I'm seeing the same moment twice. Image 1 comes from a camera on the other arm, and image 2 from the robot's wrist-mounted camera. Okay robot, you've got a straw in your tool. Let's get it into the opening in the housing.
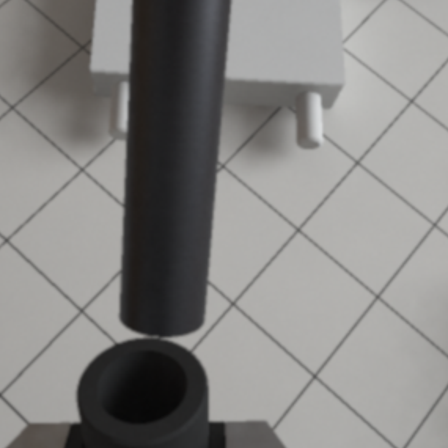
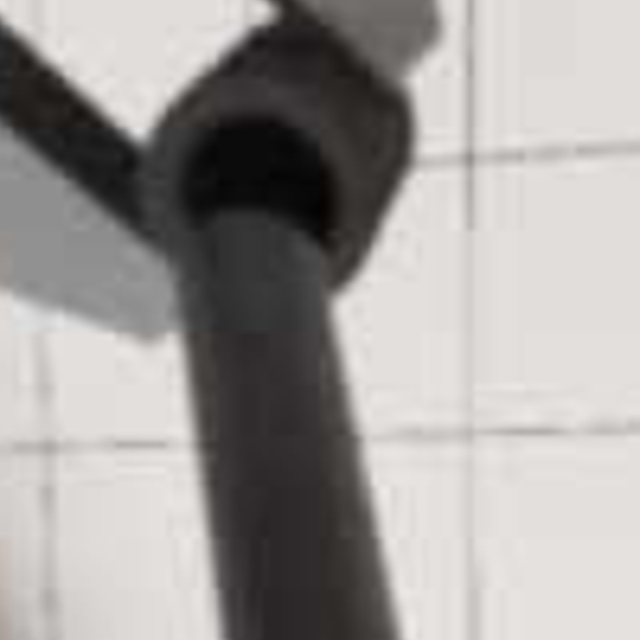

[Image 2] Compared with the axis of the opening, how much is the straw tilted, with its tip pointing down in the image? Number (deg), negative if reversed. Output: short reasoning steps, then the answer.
Tip at (250, 284)
30 mm back along its center line: (296, 549)
If it were straight, that would be at (177, 396)
The difference has a component of 165.5 px down in the image
At about 18.13 px/mm, that's 165.5 / 18.13 = 9.1 mm
Its back end leans asin(9.1 / 30) = 18° that way, so its tip points up in the image
Final answer: -18
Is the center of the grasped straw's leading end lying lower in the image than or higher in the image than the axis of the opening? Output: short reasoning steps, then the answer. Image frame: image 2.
Tip at (250, 284), opening at (259, 197)
Gap along the axis ≈ 8.7 mm
Pushed straight in, it lands at (267, 257)
Its miss has a component of 60.9 px down in the image
Scale that way ≈ 15.88 px/mm
Offset = 60.9 / 15.88 = 3.8 mm
Final answer: Lower
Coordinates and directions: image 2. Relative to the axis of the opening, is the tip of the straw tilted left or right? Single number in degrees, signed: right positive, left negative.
-10
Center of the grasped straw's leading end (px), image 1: (162, 316)
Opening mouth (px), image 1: (142, 385)
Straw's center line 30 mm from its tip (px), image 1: (178, 48)
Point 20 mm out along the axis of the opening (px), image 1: (130, 258)
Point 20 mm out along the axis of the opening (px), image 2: (216, 256)
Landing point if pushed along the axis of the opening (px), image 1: (165, 366)
